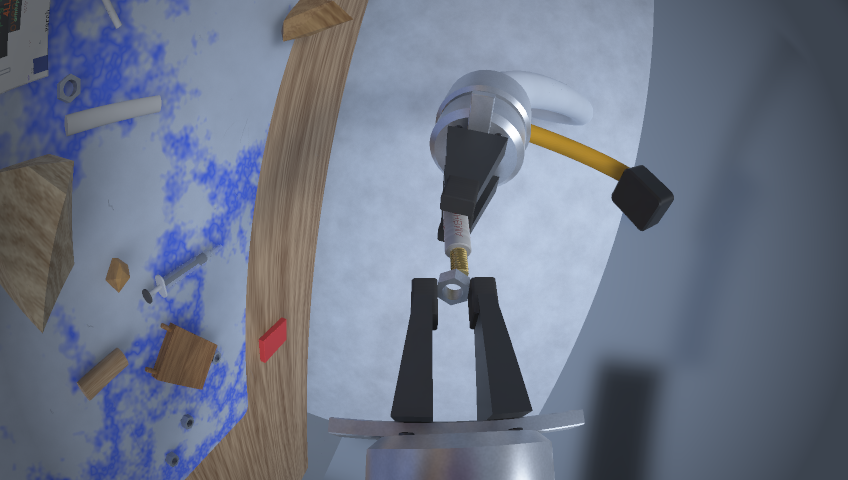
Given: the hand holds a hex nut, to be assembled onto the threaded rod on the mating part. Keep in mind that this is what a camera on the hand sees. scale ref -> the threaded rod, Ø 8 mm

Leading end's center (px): (454, 282)
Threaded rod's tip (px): (459, 274)
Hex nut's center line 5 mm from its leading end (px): (453, 289)
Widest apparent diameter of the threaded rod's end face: 18 px
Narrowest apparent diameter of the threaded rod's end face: 10 px
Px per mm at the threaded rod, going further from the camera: 1.3
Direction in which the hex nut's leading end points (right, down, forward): [0.17, -0.52, 0.83]
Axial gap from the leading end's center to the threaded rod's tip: 4 mm
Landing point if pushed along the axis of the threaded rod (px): (453, 274)
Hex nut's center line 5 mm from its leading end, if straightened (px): (454, 292)
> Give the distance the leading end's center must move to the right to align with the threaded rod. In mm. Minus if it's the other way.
3
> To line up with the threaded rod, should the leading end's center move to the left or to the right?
Right
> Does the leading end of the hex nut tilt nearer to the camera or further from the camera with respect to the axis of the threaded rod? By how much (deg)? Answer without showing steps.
21° further
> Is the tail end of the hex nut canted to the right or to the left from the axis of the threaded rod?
Left
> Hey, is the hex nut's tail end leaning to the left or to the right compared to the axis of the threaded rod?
Left
